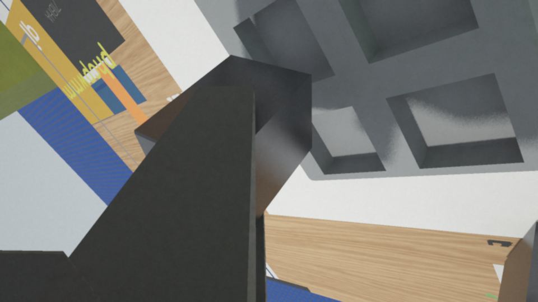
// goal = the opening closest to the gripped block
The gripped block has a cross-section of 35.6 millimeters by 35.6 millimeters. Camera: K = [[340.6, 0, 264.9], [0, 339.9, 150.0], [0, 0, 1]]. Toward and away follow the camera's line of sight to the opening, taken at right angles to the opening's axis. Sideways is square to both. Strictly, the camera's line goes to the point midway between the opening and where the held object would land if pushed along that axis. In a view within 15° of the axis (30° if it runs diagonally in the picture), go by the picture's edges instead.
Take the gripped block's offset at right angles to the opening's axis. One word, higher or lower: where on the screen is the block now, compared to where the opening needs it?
lower
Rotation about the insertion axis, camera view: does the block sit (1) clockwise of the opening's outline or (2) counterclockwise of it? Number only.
1
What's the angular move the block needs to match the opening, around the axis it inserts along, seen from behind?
32 degrees counterclockwise
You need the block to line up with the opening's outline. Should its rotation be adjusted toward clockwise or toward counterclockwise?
It should be adjusted toward counterclockwise.
